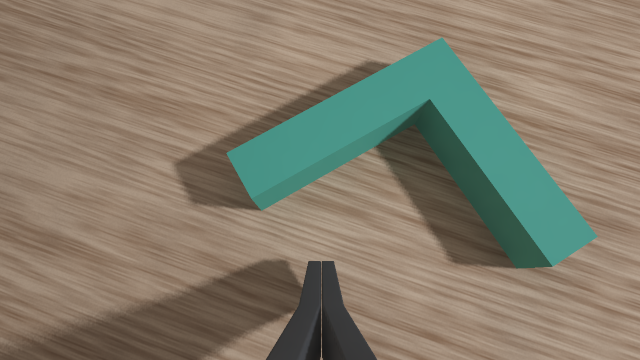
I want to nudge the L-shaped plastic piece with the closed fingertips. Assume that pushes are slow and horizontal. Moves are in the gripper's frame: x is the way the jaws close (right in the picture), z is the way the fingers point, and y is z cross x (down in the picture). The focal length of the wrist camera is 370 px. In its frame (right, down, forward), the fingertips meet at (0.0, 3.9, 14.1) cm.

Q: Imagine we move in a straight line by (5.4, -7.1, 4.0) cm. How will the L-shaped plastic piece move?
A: It slides along with almost no turn.
